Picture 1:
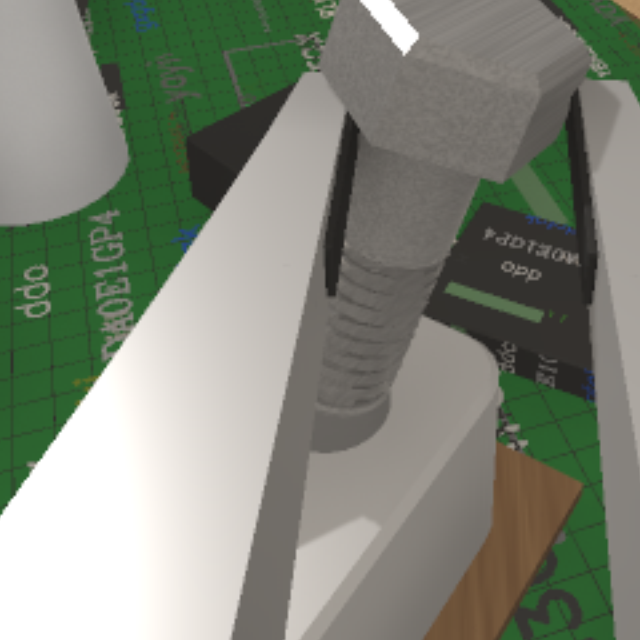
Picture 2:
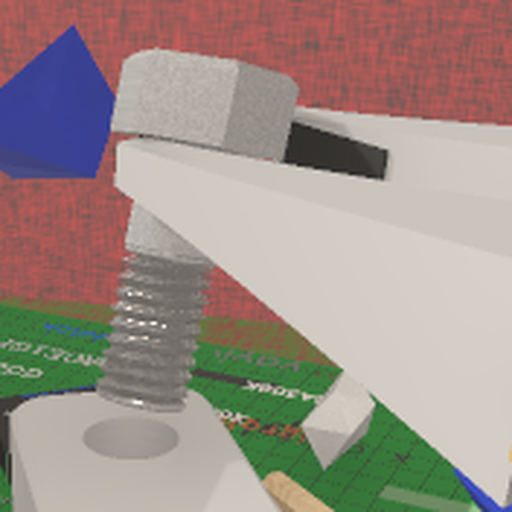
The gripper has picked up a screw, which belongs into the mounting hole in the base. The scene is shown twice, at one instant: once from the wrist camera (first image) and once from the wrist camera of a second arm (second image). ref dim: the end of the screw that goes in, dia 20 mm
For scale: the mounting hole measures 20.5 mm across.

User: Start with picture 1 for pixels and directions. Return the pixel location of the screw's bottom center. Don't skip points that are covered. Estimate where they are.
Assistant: [332, 371]

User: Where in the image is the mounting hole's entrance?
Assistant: [329, 401]

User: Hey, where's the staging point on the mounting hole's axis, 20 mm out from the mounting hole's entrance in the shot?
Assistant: [325, 312]

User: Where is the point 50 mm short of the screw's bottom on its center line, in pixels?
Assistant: [432, 120]

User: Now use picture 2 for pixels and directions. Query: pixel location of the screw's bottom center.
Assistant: [139, 401]

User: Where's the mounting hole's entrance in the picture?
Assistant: [130, 437]

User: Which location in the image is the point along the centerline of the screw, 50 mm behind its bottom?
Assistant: [191, 160]

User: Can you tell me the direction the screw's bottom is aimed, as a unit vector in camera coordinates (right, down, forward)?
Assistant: [-0.18, 0.96, 0.22]

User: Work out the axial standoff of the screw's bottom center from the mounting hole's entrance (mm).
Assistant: 9 mm

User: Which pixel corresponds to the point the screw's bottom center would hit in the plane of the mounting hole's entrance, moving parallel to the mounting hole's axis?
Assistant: [139, 439]

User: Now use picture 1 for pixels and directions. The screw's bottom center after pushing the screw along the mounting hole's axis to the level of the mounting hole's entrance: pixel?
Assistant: [333, 409]

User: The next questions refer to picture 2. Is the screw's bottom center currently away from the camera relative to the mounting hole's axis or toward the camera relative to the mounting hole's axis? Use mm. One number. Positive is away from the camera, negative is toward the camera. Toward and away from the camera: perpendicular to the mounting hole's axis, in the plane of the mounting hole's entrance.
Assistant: -1

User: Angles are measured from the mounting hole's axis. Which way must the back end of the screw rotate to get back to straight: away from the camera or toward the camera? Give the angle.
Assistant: Toward the camera, 15°

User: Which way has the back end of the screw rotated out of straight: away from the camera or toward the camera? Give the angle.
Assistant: Away from the camera, 15°

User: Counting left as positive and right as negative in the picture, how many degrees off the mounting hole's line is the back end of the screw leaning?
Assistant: -11°

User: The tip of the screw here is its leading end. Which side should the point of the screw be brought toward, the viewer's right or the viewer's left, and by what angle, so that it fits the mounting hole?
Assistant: The viewer's right, 11°
